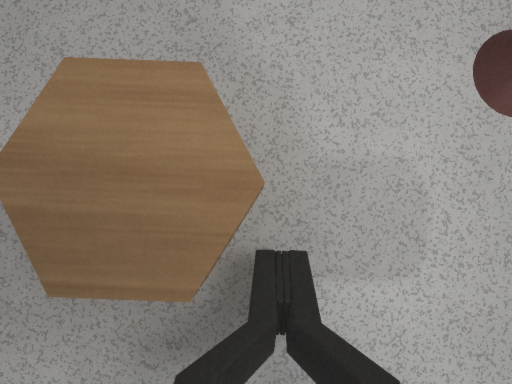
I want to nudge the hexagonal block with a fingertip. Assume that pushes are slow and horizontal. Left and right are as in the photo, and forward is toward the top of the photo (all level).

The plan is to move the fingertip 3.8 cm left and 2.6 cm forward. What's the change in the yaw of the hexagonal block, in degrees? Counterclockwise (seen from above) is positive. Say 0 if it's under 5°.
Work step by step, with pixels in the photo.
The push goes from (279, 269) to (181, 202).
In the photo, it goes mostly left.
The center of mass is at (145, 182). Projected to the push's height, it's at (149, 183).
The push's line passes through the center of mass.
Pushing left, through the center of mass, slides it with almost no turn.
Answer: 0

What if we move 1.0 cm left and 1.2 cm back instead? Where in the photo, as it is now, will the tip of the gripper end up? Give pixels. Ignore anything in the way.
(253, 300)

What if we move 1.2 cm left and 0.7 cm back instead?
(248, 287)

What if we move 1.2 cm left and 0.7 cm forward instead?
(247, 251)

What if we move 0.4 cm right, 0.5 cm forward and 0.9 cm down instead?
(286, 253)

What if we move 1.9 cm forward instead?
(279, 220)

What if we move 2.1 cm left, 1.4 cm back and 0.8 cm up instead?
(222, 310)
